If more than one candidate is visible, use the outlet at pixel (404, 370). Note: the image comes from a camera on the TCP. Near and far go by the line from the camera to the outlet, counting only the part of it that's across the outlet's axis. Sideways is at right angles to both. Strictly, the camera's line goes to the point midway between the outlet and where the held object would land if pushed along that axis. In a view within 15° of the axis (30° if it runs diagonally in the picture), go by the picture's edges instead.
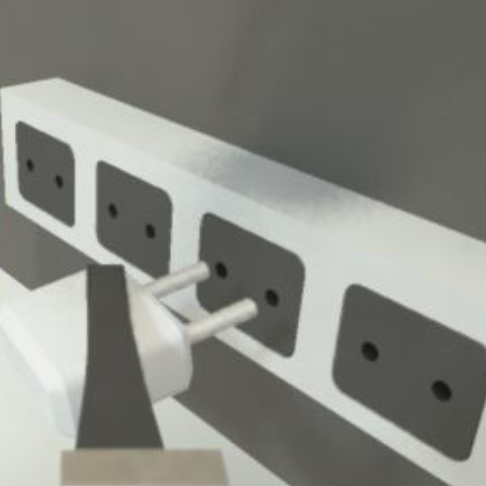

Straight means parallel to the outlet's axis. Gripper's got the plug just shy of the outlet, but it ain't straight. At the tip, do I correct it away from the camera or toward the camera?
Away
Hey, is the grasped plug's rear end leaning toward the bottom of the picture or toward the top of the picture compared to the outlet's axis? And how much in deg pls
0°
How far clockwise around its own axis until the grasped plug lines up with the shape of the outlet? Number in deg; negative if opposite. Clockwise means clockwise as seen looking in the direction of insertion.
0
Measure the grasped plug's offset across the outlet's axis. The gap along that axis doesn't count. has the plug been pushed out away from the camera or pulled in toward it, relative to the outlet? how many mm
pushed out away from the camera, 10.5 mm
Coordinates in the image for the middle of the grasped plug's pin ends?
(228, 287)
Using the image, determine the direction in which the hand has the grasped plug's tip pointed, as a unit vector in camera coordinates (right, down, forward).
[0.90, -0.36, 0.26]
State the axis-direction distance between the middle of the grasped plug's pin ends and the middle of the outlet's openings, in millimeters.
26.7
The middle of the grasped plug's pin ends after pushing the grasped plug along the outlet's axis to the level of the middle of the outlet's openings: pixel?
(308, 256)
